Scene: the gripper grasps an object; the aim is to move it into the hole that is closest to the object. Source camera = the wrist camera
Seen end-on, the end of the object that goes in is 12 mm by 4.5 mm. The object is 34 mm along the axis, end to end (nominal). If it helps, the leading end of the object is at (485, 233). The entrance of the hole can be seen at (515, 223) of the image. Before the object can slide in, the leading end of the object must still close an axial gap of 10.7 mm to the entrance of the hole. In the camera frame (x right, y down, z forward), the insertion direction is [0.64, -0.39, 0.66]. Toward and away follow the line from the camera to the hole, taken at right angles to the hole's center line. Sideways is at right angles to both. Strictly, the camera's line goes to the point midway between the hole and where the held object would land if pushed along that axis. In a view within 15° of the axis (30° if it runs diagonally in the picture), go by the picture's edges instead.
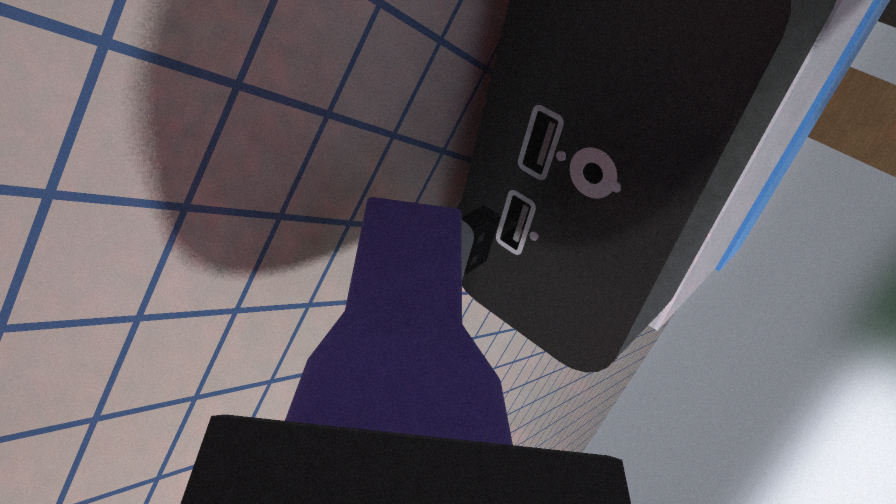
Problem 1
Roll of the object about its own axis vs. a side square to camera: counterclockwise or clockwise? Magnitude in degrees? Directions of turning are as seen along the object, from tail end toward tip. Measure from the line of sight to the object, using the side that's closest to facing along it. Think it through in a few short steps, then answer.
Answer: Across its tip, its midline runs from (476, 227) to (494, 239)
Square to the camera, that would run from (479, 224) to (491, 242)
So it's rolled about 34° counterclockwise
Answer: Counterclockwise, 34°
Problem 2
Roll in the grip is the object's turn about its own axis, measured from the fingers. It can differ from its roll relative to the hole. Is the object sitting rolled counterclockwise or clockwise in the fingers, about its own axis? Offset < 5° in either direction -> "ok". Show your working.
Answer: Across its tip, its midline runs from (476, 227) to (494, 239)
Square in the fingers, that would run from (476, 227) to (494, 238)
So it's rolled about 0°
Answer: ok
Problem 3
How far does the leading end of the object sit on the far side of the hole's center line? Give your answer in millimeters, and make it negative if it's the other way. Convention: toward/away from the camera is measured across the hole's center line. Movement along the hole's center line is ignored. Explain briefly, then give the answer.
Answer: Tip at (485, 233), hole at (515, 223)
Gap along the axis ≈ 10.7 mm
Pushed straight in, it lands at (515, 215)
Its miss has a component of 4.6 px toward the camera
Scale that way ≈ 3.43 px/mm
Offset = 4.6 / 3.43 = 1.3 mm
Answer: -1.3
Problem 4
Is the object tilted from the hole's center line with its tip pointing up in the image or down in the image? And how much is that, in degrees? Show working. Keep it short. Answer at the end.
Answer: Tip at (485, 233)
10 mm back along its center line: (455, 251)
If it were straight, that would be at (454, 252)
The difference has a component of 0.3 px up in the image
At about 5.13 px/mm, that's 0.3 / 5.13 = 0.1 mm
Its tail end leans asin(0.1 / 10) = 1° that way, so its tip points down in the image
Answer: Down, 1°
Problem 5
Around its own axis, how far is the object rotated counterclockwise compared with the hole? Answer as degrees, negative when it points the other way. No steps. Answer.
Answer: 0
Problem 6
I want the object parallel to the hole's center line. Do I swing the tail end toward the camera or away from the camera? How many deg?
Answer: Away, 3°
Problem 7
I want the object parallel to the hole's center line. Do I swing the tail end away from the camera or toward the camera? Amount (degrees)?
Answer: Away, 3°
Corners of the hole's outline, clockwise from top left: (513, 194), (531, 205), (517, 250), (499, 239)
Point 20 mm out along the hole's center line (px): (456, 259)
